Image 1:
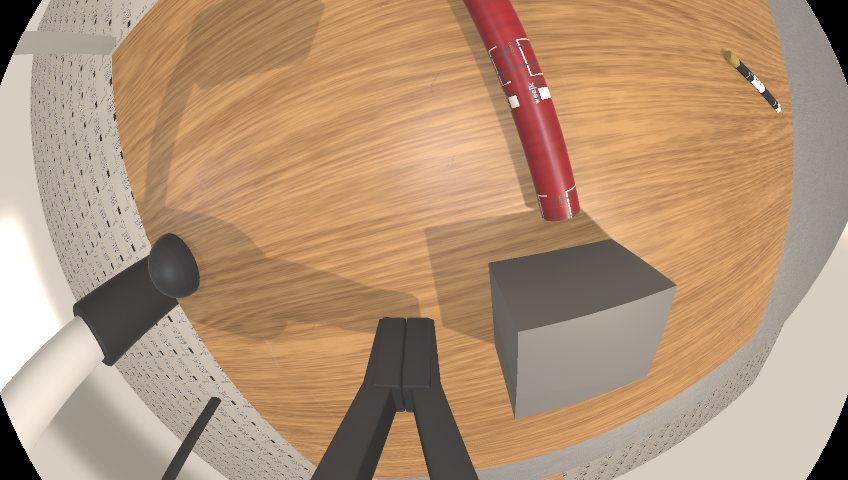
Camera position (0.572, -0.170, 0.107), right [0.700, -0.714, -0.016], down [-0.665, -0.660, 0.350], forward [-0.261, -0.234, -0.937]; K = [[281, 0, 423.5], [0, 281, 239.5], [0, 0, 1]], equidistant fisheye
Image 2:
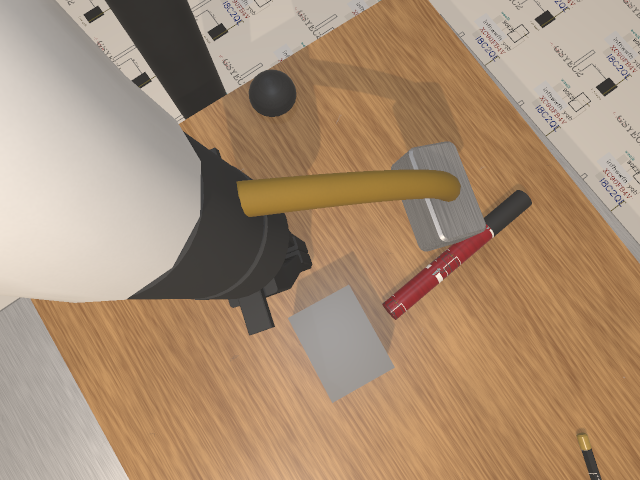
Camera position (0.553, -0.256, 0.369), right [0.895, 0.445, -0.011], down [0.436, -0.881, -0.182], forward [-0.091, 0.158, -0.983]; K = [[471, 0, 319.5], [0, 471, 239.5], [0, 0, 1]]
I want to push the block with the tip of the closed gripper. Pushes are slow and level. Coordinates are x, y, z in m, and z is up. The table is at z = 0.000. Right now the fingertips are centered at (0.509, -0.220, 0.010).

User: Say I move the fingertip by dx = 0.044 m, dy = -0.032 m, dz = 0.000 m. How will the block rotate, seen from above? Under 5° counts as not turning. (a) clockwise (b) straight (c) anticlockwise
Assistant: b

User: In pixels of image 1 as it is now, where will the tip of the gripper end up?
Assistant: (528, 315)

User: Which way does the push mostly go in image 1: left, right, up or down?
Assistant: right
